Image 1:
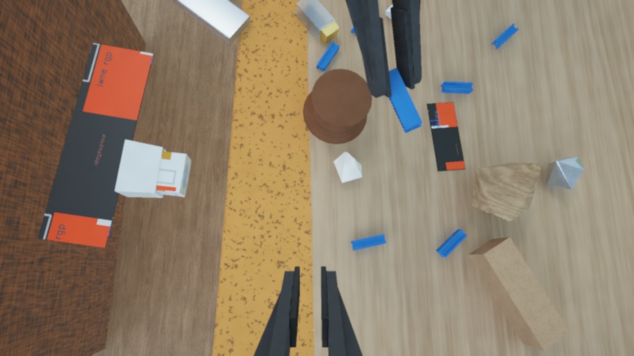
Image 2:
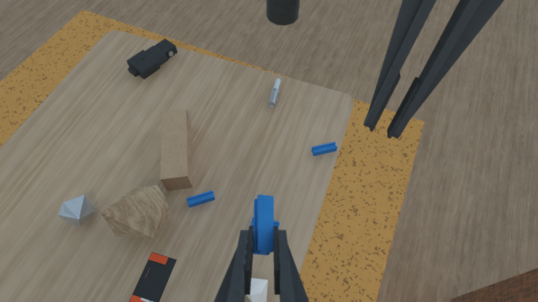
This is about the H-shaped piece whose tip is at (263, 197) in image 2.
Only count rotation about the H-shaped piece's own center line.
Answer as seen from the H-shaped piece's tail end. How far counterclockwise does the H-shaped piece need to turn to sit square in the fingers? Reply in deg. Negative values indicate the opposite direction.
+19

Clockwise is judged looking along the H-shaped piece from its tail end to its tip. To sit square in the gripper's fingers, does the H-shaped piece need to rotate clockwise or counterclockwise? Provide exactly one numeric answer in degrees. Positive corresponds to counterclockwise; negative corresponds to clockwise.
+19

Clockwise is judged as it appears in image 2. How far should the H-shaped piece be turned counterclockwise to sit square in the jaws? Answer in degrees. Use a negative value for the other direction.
+19

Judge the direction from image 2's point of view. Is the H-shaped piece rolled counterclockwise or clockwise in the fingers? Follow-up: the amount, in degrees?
19° clockwise
